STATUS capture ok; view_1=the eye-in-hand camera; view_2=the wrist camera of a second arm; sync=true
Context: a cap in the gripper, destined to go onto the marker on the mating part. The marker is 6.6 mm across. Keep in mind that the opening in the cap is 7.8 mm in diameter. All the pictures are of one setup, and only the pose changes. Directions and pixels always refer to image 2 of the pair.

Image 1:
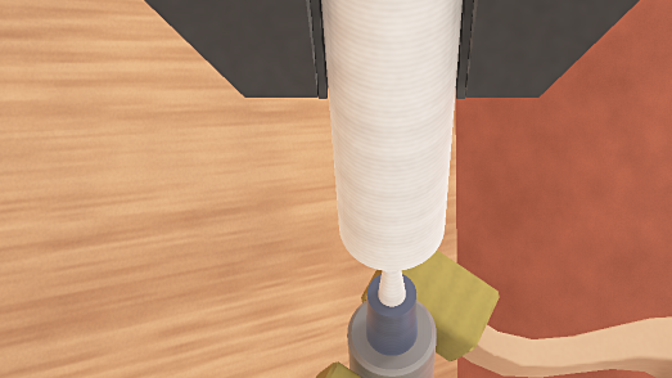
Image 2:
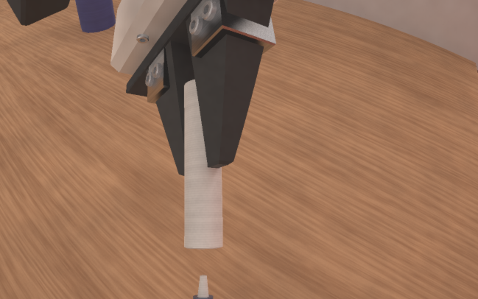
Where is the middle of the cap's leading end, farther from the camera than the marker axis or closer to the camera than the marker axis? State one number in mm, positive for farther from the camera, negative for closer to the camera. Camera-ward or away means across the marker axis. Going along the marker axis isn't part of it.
0
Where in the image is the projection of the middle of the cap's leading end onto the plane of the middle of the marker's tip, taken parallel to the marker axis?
[203, 275]

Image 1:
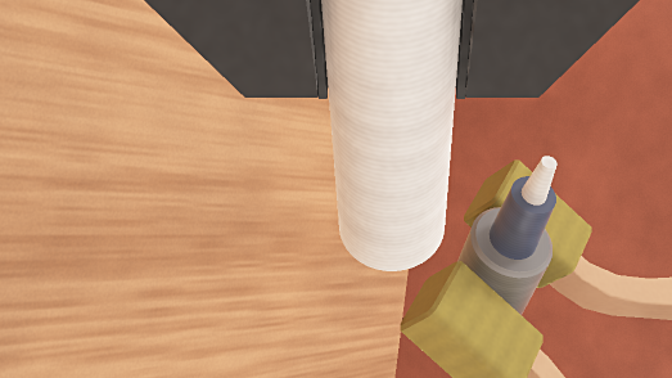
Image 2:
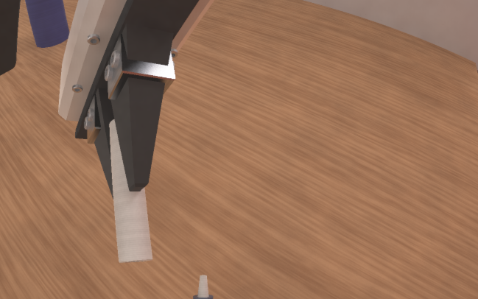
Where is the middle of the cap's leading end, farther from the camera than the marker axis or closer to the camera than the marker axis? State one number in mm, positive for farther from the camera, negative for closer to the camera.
13
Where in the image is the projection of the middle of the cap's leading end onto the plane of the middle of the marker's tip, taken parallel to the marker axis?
[135, 268]

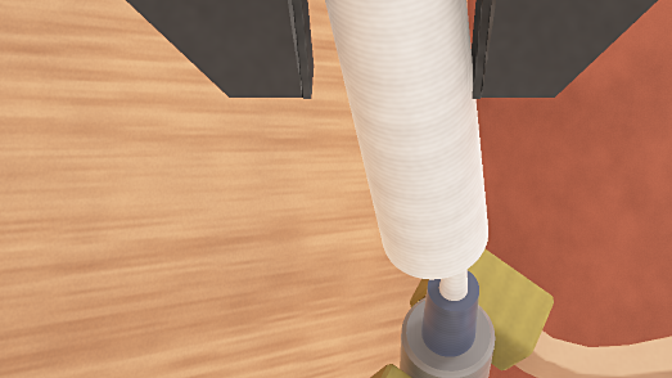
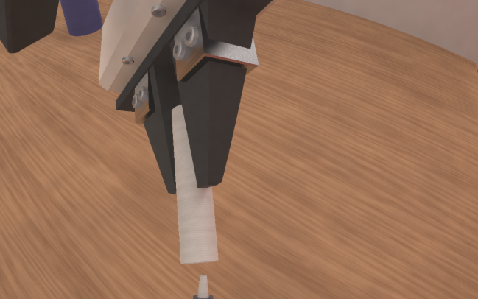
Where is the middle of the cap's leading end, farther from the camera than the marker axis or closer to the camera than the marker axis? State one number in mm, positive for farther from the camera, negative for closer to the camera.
2
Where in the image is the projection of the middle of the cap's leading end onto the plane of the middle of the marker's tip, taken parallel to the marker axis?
[199, 274]

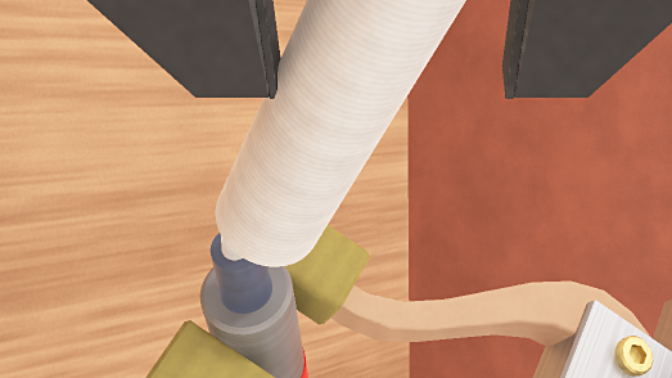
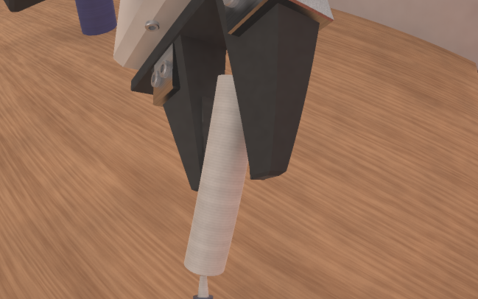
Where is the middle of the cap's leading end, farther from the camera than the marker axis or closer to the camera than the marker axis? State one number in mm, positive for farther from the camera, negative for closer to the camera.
-6
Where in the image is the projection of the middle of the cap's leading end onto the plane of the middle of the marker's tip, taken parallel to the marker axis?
[203, 278]

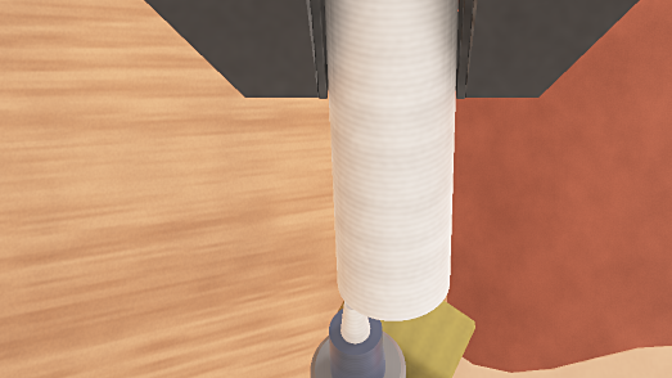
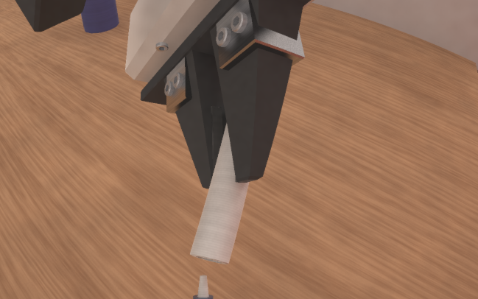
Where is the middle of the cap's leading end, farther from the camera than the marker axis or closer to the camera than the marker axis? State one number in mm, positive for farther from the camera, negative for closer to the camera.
-4
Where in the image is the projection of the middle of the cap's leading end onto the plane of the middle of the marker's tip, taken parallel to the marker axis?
[208, 277]
